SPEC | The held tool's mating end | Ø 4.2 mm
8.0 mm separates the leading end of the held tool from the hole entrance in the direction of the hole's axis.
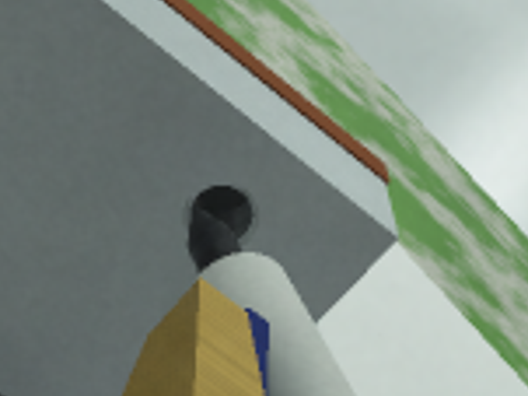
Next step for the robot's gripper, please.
Tilt the held tool's rear end 18° to the left and 5° toward the viewer, pivoting on its tip. Shift the held tool 0.3 cm to the right and 0.4 cm away from the viewer. Then slide it straight in.
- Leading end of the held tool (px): (194, 208)
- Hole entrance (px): (221, 217)
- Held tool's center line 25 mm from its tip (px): (272, 365)
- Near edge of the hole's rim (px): (225, 188)
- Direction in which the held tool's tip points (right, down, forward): [-0.29, -0.48, 0.83]
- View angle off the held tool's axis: 31°
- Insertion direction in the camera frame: [0.00, -0.39, 0.92]
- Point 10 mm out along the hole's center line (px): (217, 258)
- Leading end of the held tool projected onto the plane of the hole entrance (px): (199, 177)
